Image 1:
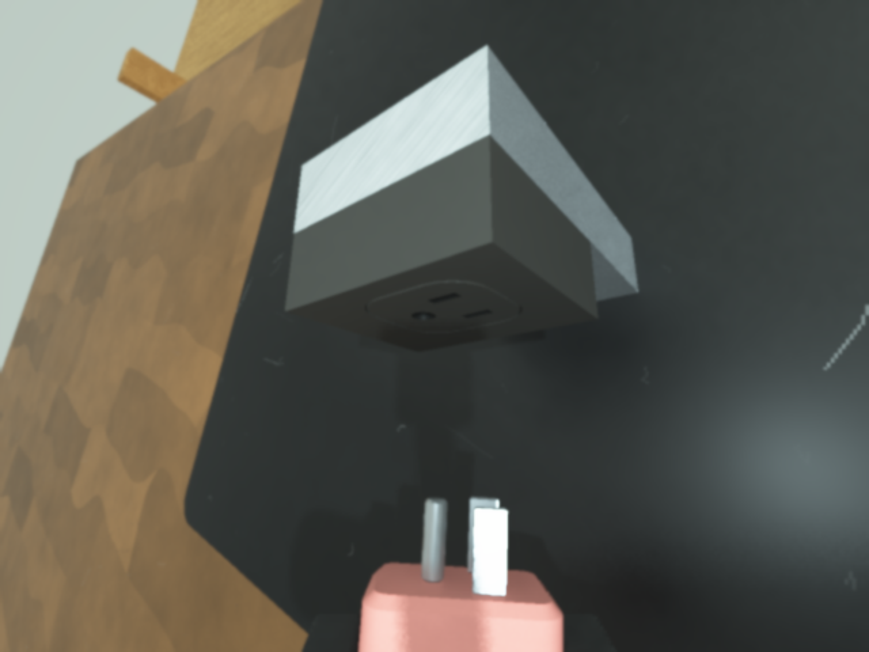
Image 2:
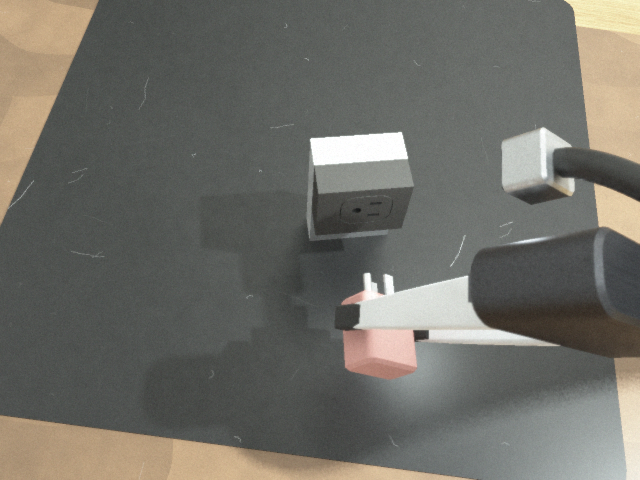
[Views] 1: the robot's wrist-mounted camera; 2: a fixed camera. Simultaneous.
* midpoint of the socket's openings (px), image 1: [443, 311]
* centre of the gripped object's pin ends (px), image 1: [463, 500]
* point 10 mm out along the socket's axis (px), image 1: [442, 353]
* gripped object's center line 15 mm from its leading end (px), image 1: [460, 576]
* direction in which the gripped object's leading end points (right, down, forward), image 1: [0.06, -0.97, 0.22]
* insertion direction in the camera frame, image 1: [0.02, -0.95, 0.30]
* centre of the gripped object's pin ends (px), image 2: [373, 276]
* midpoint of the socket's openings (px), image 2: [366, 209]
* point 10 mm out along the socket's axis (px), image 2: [368, 223]
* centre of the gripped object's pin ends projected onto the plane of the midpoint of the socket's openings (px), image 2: [363, 217]
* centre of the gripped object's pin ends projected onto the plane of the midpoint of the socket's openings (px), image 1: [462, 321]
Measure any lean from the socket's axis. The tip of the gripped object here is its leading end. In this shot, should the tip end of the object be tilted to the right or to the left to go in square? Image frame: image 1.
It should be tilted to the left.
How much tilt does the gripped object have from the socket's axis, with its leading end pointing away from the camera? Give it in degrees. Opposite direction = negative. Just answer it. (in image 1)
-4.5
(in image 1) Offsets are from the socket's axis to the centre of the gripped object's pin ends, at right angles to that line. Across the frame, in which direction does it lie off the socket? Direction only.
right
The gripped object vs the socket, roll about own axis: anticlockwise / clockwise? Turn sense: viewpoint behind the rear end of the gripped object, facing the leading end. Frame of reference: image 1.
clockwise
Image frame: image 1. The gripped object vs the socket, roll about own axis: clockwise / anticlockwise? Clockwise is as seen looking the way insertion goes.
clockwise
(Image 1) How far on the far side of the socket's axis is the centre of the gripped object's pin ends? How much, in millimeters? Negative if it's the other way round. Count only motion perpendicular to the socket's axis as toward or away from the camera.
+8
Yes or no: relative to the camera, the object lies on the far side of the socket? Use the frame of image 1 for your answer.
Yes
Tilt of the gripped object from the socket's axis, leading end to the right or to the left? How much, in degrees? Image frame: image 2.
right, 5.0 degrees
